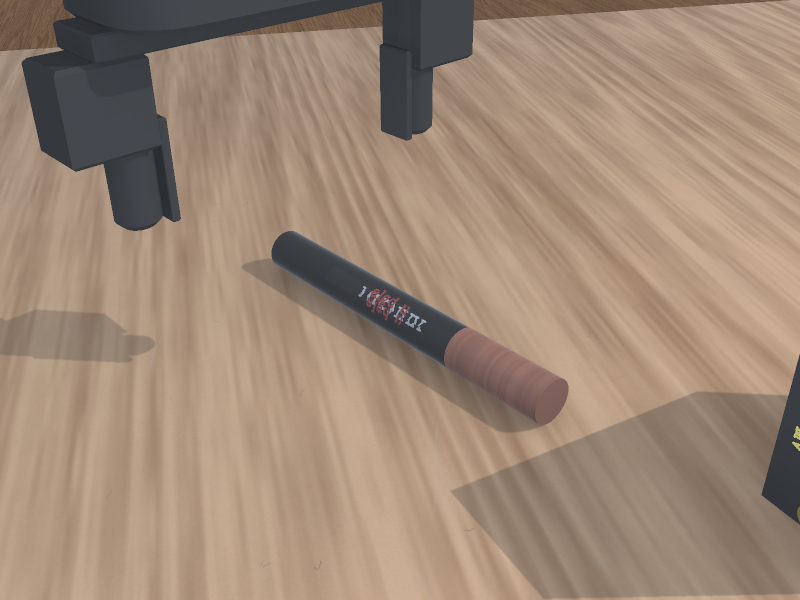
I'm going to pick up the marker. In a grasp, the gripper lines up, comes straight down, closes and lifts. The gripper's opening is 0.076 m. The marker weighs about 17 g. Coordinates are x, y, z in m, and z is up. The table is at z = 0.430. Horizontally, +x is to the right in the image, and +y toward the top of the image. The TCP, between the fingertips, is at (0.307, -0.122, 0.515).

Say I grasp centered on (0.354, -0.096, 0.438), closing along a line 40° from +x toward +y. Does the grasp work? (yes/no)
yes
